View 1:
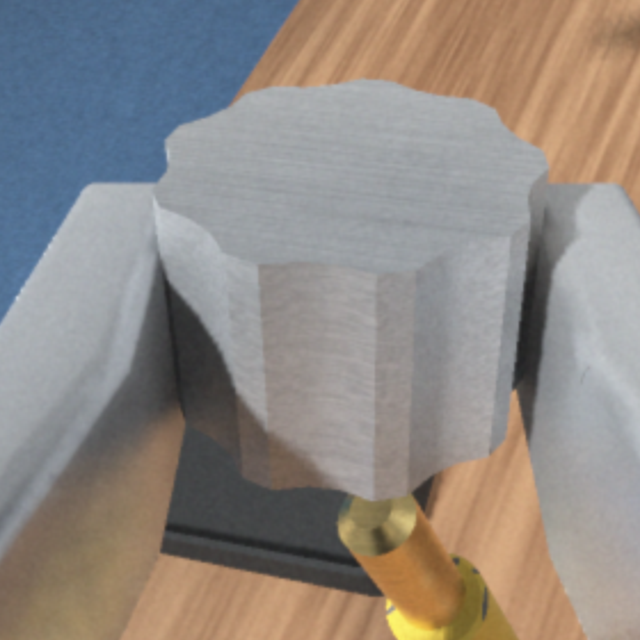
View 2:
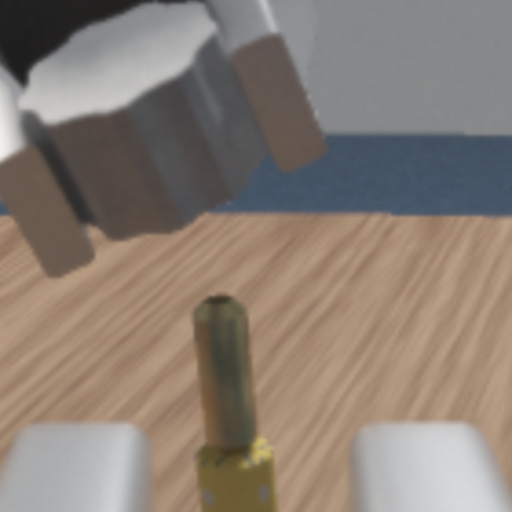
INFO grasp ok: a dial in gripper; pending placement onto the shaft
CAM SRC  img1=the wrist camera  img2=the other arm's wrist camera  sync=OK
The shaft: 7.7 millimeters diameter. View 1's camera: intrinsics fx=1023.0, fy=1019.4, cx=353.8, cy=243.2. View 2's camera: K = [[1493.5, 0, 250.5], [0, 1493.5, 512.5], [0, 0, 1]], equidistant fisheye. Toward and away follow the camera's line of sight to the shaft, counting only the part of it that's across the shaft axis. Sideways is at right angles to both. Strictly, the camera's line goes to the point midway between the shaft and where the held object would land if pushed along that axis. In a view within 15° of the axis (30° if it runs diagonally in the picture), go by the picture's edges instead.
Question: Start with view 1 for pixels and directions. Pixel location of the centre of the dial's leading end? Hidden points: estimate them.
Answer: (350, 374)
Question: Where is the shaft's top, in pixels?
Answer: (370, 508)
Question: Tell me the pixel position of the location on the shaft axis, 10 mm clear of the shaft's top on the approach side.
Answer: (334, 456)
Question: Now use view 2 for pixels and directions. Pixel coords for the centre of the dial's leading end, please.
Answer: (173, 177)
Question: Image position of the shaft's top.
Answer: (218, 299)
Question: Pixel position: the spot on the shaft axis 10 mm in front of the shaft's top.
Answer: (210, 229)
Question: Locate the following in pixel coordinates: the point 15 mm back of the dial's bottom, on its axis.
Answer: (128, 85)
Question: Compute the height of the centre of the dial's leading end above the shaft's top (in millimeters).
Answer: 18 mm
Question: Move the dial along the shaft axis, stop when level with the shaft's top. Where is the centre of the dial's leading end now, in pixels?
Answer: (188, 308)
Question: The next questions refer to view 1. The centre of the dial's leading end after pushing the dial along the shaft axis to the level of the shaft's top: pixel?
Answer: (415, 480)
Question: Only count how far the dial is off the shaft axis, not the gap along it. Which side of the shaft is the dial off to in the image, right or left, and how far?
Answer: Right, 5 mm
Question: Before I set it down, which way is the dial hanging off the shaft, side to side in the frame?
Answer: Right
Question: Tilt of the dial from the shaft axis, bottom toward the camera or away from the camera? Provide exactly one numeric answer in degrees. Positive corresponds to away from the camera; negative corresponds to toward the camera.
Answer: -5.4
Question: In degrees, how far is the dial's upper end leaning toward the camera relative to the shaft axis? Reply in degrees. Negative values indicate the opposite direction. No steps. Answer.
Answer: -5.4
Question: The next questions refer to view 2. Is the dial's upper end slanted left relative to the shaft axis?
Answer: Yes
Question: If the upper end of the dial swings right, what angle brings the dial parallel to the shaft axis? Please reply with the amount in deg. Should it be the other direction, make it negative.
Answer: 16.9
